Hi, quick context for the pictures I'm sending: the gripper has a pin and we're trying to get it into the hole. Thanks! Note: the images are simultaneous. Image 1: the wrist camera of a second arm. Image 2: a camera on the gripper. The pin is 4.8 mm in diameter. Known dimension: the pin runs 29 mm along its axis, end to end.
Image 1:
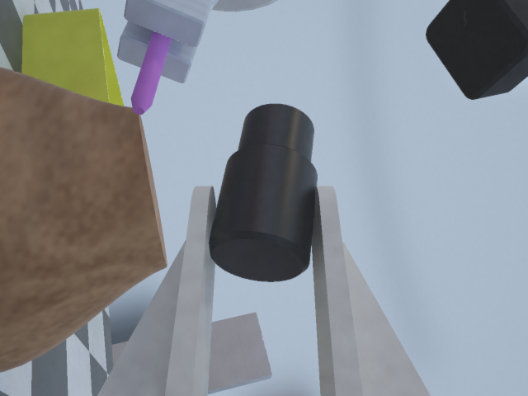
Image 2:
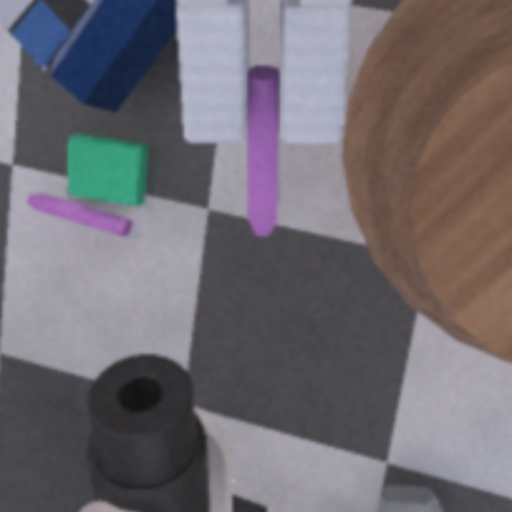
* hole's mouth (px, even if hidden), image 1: [278, 127]
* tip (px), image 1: [138, 110]
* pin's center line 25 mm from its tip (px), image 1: [162, 36]
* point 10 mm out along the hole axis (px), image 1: [284, 92]
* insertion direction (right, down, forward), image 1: [-0.14, 0.82, -0.55]
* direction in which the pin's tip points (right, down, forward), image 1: [-0.09, 0.84, -0.53]
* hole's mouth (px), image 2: [140, 392]
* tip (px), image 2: [262, 231]
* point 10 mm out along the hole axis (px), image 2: [134, 342]
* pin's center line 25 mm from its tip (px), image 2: [263, 94]
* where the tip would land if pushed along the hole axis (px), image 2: [262, 255]
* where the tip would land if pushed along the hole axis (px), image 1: [131, 128]

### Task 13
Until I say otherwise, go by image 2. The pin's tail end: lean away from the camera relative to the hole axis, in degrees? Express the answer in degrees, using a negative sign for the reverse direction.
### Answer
2.9

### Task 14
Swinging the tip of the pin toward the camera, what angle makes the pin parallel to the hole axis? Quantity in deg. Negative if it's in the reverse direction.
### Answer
-2.9

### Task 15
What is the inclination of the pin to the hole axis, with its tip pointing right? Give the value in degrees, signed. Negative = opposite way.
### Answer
-0.2

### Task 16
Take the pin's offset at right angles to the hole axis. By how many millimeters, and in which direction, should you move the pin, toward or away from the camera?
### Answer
25.8 mm toward the camera

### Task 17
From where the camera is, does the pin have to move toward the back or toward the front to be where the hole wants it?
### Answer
front

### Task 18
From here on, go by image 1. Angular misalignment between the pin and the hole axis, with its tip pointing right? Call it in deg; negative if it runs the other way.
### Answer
2.9

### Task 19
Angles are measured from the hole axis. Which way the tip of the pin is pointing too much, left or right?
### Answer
It points too much to the right.
